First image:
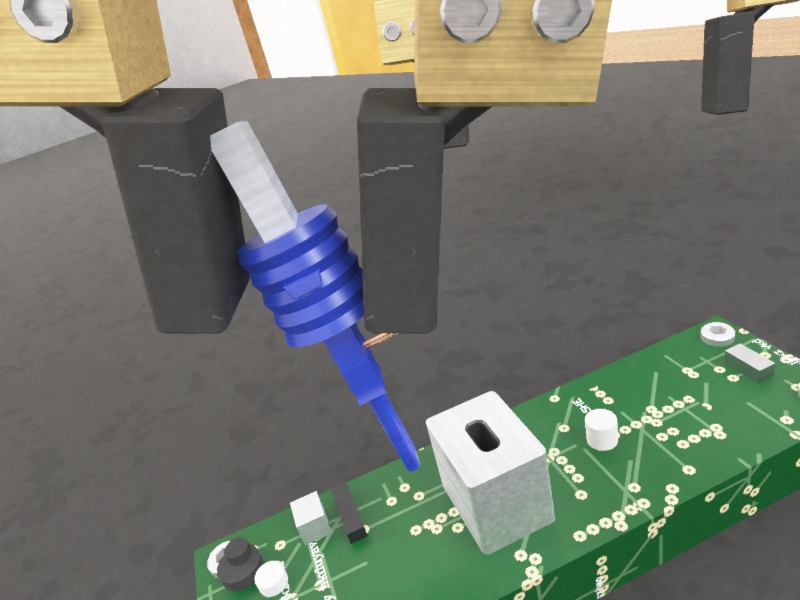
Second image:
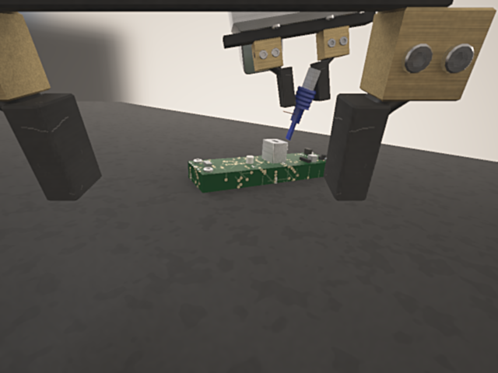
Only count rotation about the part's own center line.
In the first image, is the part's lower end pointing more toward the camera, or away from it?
Away

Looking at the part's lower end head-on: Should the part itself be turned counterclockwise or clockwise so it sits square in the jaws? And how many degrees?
9° counterclockwise
